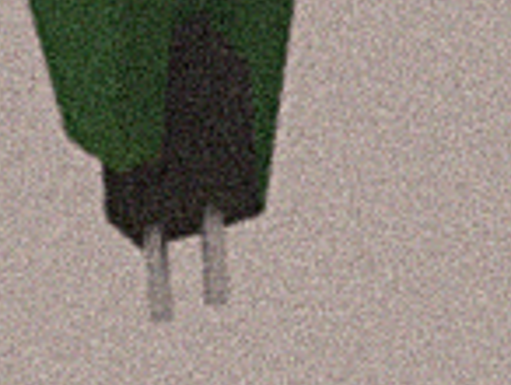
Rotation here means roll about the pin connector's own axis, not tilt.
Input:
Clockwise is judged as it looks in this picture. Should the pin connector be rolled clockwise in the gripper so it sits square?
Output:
no
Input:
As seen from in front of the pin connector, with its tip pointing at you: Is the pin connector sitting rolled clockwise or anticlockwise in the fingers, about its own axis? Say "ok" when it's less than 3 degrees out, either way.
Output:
clockwise
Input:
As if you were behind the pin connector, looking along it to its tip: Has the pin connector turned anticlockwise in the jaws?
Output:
yes
